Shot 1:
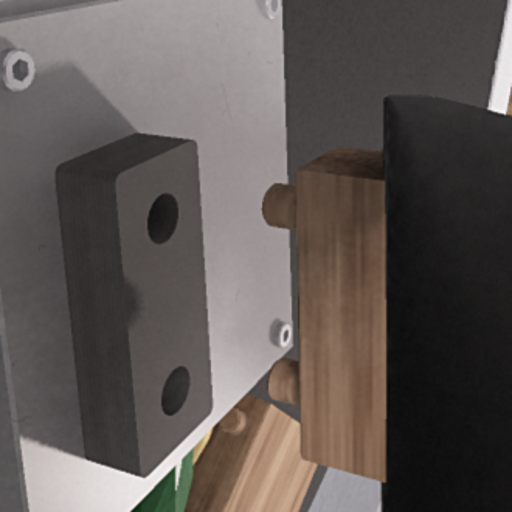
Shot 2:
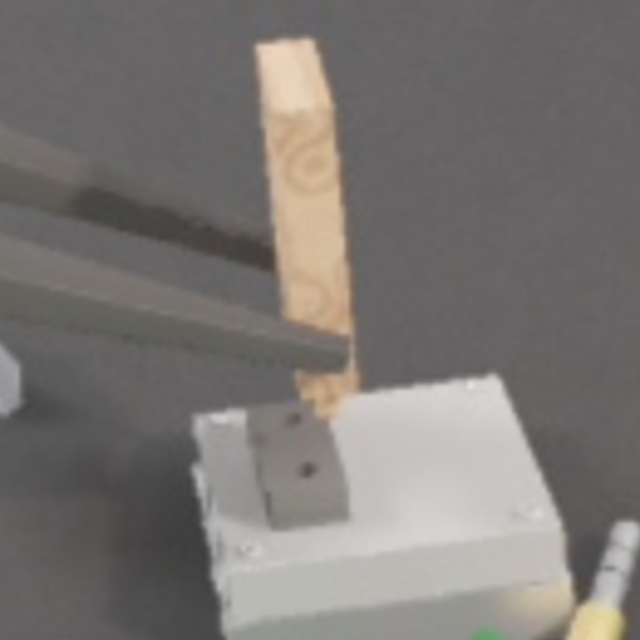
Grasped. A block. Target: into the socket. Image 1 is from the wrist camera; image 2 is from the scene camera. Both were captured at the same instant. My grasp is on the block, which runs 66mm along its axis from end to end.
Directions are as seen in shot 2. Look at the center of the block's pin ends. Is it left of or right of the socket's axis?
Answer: Right
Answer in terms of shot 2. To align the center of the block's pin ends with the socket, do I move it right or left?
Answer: Left
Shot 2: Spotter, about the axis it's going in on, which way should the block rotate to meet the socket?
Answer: Counterclockwise
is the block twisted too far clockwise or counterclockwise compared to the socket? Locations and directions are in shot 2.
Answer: clockwise
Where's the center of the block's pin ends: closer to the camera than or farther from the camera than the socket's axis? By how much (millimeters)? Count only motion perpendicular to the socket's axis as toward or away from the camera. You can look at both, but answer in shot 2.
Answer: Farther, 1.6 mm
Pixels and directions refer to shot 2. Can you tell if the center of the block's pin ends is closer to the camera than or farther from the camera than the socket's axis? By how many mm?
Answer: Farther, 1.6 mm
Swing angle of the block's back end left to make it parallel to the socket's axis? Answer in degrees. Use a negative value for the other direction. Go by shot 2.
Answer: 0.0
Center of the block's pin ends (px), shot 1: [272, 292]
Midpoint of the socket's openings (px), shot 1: [169, 307]
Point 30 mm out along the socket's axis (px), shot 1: [390, 355]
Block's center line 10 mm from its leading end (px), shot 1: [343, 306]
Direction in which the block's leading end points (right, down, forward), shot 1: [-0.92, -0.09, 0.39]
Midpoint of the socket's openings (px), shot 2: [295, 444]
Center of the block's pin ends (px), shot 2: [323, 388]
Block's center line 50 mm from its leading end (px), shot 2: [300, 153]
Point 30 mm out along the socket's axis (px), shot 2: [281, 308]
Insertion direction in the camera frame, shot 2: [0.07, 0.86, 0.51]
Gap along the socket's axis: 11.1 mm
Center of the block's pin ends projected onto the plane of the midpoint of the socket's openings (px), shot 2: [327, 437]
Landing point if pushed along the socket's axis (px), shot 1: [199, 278]
